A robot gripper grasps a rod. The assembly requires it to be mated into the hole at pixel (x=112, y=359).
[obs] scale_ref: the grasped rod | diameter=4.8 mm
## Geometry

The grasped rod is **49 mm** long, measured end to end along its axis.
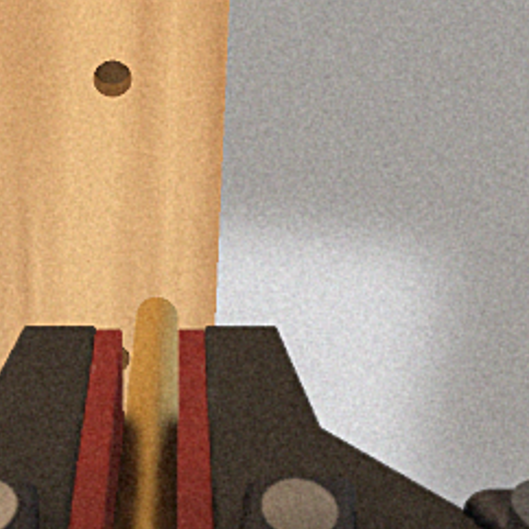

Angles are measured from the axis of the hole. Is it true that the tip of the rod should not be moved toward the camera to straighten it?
No

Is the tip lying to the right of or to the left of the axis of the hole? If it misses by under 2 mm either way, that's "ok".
right

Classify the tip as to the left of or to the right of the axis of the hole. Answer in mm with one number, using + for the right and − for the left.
+6.0

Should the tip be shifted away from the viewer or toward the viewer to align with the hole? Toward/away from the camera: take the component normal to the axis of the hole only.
away

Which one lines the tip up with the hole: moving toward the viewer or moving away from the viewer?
away

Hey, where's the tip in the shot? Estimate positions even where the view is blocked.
(156, 315)

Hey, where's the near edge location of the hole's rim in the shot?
(111, 344)

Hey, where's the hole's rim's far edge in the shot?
(113, 373)

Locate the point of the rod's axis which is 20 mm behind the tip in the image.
(152, 401)

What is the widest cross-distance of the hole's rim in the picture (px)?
35

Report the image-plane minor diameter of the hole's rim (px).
29

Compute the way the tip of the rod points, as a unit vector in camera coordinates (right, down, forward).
[0.00, -0.16, 0.99]

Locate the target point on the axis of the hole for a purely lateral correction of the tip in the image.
(115, 483)

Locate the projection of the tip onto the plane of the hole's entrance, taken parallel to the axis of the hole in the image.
(146, 214)

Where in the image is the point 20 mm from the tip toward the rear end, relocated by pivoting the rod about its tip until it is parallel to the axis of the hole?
(169, 436)
